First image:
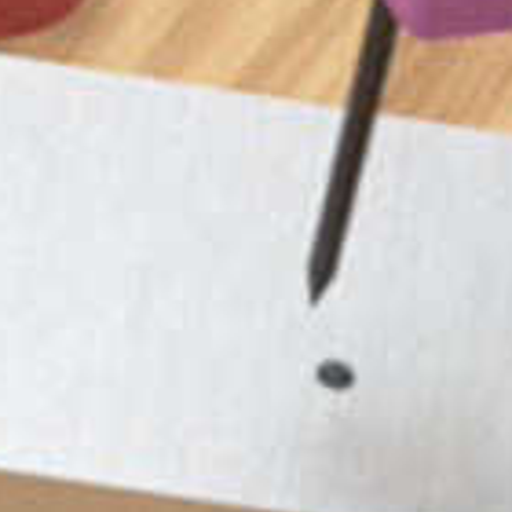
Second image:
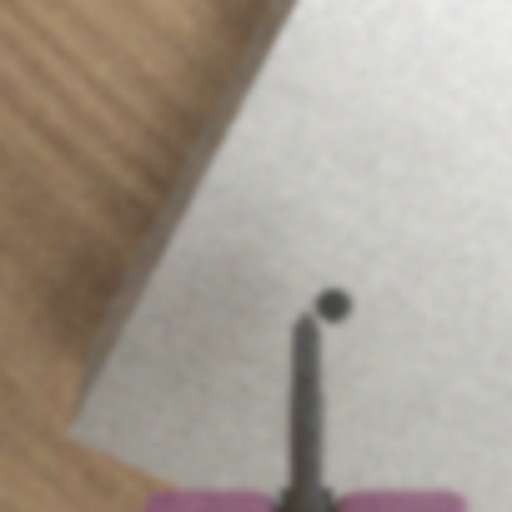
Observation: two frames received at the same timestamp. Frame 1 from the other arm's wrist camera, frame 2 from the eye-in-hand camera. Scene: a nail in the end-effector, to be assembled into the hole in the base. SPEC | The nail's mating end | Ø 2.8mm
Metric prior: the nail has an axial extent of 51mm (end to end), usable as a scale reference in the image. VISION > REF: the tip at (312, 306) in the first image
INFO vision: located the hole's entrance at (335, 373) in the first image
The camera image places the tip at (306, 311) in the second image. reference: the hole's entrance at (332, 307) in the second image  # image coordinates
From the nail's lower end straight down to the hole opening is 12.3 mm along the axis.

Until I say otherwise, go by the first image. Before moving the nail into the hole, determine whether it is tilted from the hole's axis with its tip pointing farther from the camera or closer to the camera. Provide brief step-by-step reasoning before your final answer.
If it were straight, the nail would be seen about 45° from end-on
It's seen about 47° from end-on
Its back end leans 47 - 45 = 2° farther from the camera, so its tip points closer to the camera
=> Closer
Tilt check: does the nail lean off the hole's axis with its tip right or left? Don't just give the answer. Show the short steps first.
Tip at (312, 306)
30 mm back along its center line: (381, 31)
If it were straight, that would be at (361, 36)
The difference has a component of 18.6 px right
At about 12.84 px/mm, that's 18.6 / 12.84 = 1.4 mm
Its back end leans asin(1.4 / 30) = 3° that way, so its tip points left
=> Left
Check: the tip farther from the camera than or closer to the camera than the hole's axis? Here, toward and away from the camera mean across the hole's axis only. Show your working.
The first image: tip at (312, 306), hole at (335, 373)
The second image: tip at (306, 311), hole at (332, 307)
Let g be the gap along the axis, d the offset away from the first image's camera, and s the offset to the right in the first image
s ≈ -3.1 mm
In the first image it looks 5.2 mm out along the axis: 0.7 g + 0.72 d + 0.01 s = 5.2
In the second image it looks -2.4 mm across the axis (right is positive): 0.87 d - 0.5 s = -2.4
Solving: g = 12.1 mm, d = -4.5 mm
=> Closer
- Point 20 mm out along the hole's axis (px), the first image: (367, 211)
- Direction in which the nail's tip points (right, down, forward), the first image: [-0.15, 0.66, 0.74]
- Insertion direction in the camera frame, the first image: [-0.10, 0.64, 0.76]
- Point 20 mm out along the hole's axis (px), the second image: (333, 396)
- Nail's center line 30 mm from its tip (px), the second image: (306, 479)
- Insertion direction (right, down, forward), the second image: [0.01, -0.42, 0.91]
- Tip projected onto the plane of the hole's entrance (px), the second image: (307, 261)
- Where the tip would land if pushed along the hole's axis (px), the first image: (294, 404)
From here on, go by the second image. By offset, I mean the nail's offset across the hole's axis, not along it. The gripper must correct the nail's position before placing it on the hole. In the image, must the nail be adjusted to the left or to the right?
To the right
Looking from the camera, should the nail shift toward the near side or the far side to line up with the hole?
Far side
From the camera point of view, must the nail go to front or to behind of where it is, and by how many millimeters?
To behind, 4.9 mm
